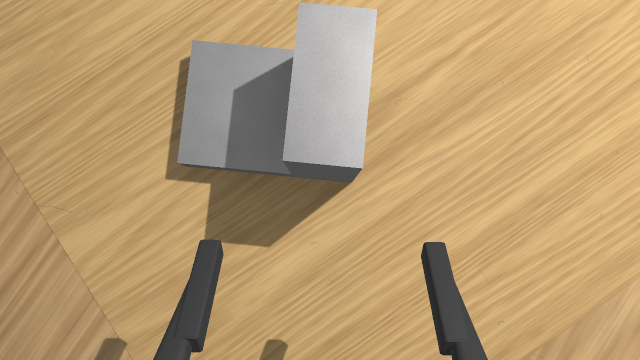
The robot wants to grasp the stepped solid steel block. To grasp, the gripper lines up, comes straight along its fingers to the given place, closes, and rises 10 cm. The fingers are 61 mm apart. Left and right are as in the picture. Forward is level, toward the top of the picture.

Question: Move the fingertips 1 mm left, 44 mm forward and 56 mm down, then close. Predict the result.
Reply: It swings in the fingers, since they grip too far from its center of mass.

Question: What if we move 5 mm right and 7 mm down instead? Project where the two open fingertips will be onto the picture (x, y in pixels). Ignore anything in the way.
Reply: (242, 245) and (432, 247)

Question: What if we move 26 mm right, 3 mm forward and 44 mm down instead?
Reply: (311, 234) and (465, 235)
